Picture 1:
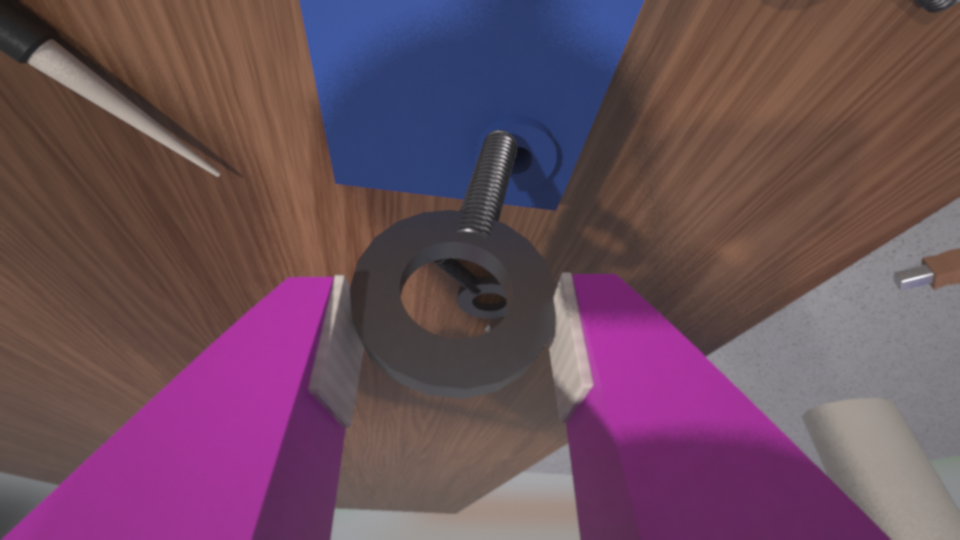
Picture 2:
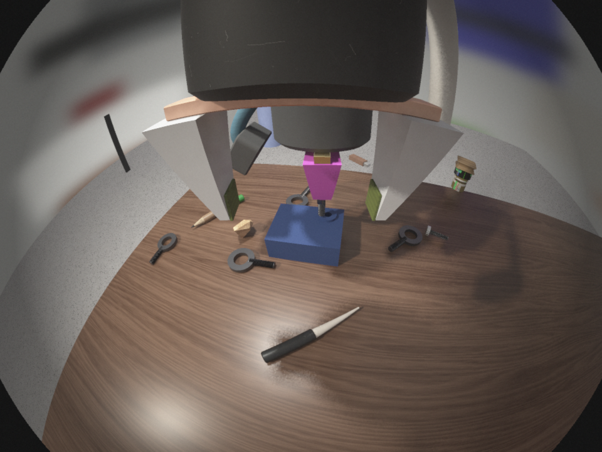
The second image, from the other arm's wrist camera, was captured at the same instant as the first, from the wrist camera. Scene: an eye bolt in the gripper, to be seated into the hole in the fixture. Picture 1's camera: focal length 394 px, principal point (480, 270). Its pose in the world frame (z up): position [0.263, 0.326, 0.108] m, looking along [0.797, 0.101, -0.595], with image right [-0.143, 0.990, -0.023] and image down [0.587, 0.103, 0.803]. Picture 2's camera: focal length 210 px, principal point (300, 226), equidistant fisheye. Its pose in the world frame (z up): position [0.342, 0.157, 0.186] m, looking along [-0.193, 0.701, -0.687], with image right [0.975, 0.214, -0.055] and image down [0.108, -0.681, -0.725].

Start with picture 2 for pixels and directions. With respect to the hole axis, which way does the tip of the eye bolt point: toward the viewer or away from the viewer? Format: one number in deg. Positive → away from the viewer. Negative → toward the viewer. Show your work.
Tip at (321, 213)
20 mm back along its center line: (321, 202)
If it were straight, that would be at (321, 199)
The difference has a component of 2.1 px toward the viewer
At about 0.56 px/mm, that's 2.1 / 0.56 = 3.8 mm
Its tail end leans asin(3.8 / 20) = 11° that way, so its tip points away from the viewer
Answer: 11

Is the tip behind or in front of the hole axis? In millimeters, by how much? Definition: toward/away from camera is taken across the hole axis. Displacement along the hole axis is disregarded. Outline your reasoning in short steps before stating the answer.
Picture 2: tip at (321, 213), hole at (328, 214)
Picture 1: tip at (500, 144), hole at (515, 160)
Let g be the gap along the axis, d the offset away from picture 2's camera, and s the offset to the right in picture 2
s ≈ -7.5 mm
In picture 2 it looks 0.2 mm out along the axis: 0.76 g + 0.65 d + 0.01 s = 0.2
In picture 1 it looks -3.1 mm across the axis (right is positive): 0.99 d - 0.14 s = -3.1
Solving: g = 3.9 mm, d = -4.2 mm
Answer: 4.2 mm in front

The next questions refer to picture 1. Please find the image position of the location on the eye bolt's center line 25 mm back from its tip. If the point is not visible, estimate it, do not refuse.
(477, 223)

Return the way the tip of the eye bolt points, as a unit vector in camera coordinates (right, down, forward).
[0.21, -0.79, 0.58]

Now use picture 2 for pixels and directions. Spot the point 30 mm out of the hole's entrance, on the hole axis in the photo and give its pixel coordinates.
(328, 193)

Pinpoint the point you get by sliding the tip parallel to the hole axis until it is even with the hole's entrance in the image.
(321, 216)

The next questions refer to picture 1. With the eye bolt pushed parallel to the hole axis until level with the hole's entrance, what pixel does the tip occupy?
(500, 133)

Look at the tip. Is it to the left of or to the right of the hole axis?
left

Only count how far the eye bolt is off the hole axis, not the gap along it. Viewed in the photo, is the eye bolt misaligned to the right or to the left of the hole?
Left
